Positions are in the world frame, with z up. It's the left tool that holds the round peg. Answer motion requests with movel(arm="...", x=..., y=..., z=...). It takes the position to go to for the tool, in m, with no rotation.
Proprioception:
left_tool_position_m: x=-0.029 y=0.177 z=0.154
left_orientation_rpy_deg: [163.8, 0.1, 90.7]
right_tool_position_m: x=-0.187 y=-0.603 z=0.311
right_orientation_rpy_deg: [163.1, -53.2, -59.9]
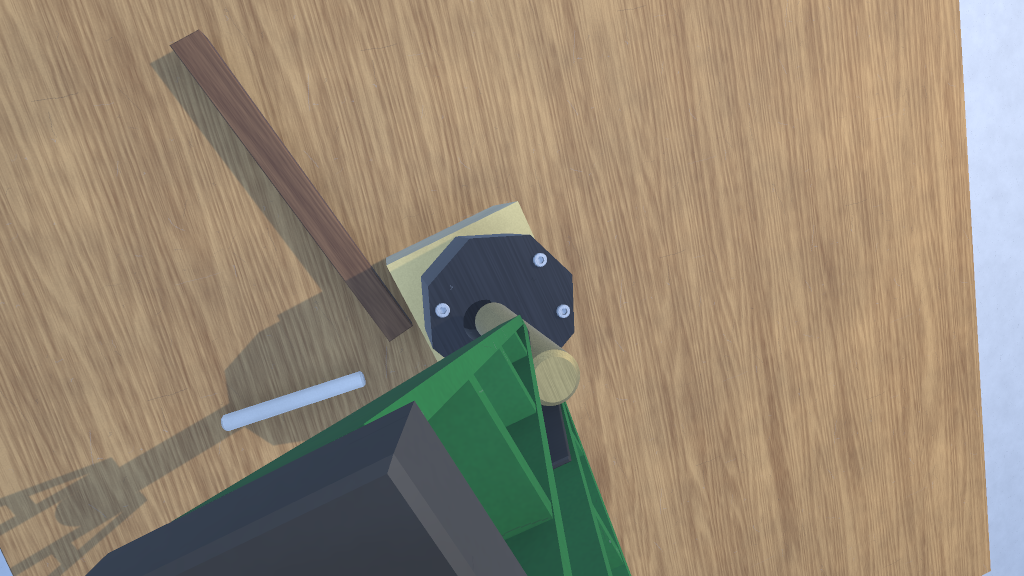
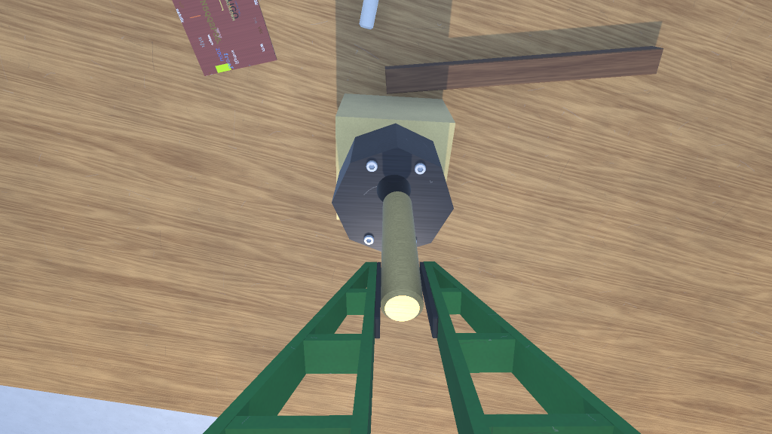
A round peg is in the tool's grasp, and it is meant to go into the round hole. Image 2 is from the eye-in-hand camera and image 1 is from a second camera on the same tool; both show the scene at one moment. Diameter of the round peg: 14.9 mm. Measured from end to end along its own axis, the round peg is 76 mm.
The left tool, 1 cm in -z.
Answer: movel(arm="left", x=-0.029, y=0.177, z=0.144)
